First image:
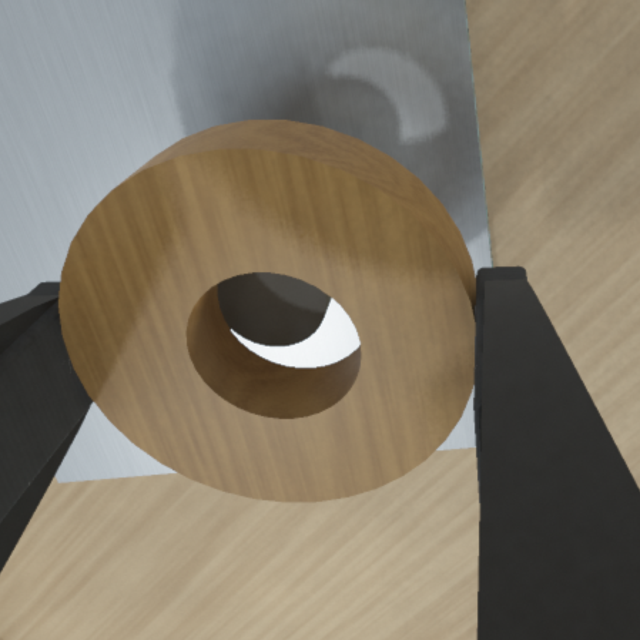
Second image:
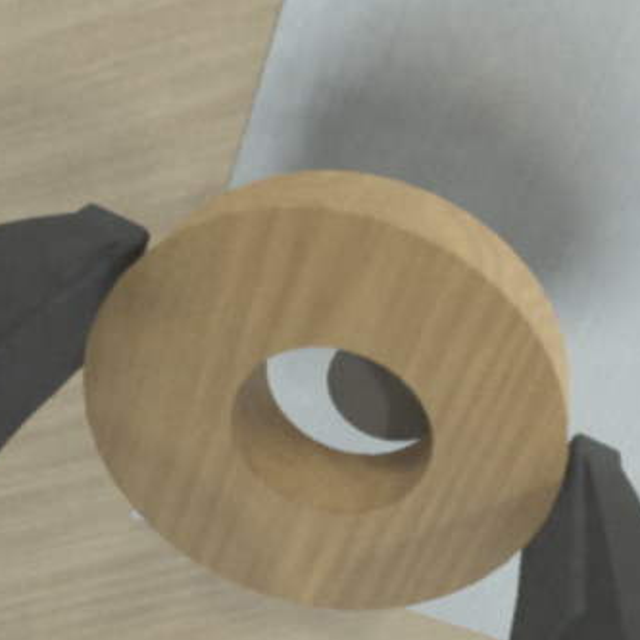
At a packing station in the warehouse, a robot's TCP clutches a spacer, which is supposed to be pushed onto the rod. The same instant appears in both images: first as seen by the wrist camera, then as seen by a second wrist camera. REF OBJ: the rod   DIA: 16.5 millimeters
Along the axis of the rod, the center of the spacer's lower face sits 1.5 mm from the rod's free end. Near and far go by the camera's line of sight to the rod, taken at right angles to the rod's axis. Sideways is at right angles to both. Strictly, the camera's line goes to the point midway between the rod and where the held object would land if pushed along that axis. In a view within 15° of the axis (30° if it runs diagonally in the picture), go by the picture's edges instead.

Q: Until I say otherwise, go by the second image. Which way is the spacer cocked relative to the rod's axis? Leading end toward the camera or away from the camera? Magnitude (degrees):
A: 0 deg

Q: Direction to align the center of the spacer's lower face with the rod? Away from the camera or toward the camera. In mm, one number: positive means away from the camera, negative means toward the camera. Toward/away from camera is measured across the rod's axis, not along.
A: 0

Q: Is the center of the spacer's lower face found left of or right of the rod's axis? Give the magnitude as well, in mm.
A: left, 4 mm

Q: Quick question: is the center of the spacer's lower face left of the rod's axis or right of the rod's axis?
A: left
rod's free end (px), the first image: (269, 299)
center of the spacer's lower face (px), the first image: (296, 302)
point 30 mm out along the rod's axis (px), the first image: (204, 421)
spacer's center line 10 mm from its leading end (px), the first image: (280, 337)
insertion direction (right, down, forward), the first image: [-0.04, -0.51, 0.86]
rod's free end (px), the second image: (392, 387)
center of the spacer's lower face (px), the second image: (358, 379)
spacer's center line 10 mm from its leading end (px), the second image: (339, 421)
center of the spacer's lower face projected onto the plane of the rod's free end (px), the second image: (361, 373)
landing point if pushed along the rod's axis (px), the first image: (298, 297)

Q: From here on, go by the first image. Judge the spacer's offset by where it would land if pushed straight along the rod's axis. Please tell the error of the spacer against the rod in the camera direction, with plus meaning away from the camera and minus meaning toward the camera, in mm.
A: -2 mm

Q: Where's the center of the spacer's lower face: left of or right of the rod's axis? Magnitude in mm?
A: right, 4 mm

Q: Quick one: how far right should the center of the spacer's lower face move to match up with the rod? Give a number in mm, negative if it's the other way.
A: -4
